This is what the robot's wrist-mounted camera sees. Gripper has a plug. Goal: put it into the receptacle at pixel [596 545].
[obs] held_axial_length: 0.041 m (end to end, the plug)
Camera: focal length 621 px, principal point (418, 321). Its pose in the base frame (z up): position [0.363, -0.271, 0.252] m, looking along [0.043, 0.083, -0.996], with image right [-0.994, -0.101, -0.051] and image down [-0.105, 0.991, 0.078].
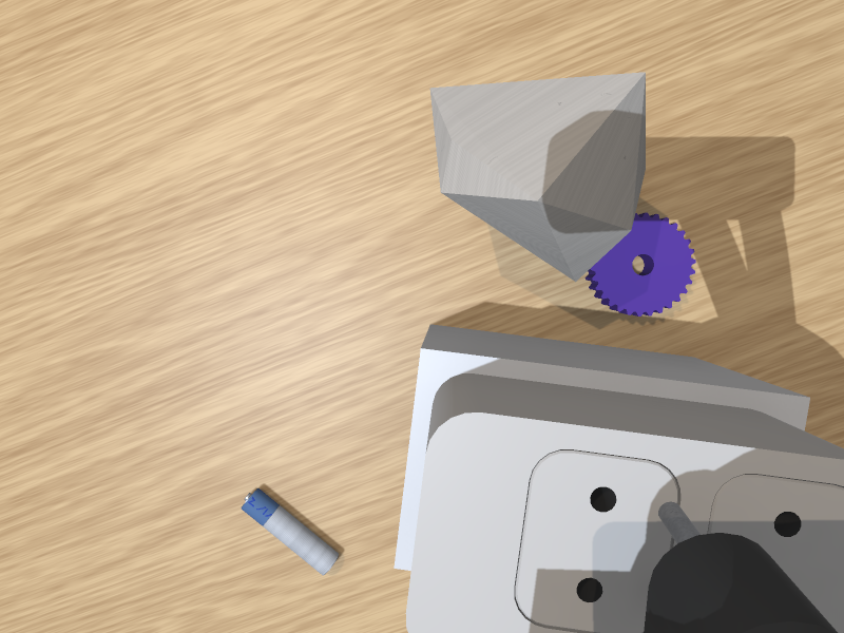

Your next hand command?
Swing the plug's back end 2° left and 9° up in the image, pivoting on its tip. Turn it 7° clockwise, as seen from its back end. Move the plug 13 mm left and 1 mm up in the image. Then guide it straight in.

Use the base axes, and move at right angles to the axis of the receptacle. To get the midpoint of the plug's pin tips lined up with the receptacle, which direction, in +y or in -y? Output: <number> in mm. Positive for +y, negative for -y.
1

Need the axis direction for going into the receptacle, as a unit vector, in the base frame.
[0.00, 0.00, -1.00]

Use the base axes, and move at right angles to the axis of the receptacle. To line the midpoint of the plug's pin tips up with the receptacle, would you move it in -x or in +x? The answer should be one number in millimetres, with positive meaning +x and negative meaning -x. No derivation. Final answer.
13

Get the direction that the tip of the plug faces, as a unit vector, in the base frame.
[0.05, -0.16, -0.99]

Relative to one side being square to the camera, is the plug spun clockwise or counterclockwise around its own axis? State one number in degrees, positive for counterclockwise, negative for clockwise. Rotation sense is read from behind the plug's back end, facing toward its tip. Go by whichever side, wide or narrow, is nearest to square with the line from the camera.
-32

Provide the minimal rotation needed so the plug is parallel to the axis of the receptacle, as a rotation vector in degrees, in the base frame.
[9, 3, 0]

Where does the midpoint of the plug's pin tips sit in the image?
(663, 553)

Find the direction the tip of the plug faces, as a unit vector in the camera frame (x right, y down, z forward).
[0.01, -0.24, 0.97]

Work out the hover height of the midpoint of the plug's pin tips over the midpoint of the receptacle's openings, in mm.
2 mm

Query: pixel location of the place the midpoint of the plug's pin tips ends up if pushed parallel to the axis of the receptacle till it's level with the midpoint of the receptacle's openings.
(660, 549)

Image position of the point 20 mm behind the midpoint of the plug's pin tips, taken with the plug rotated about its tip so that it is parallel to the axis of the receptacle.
(705, 608)
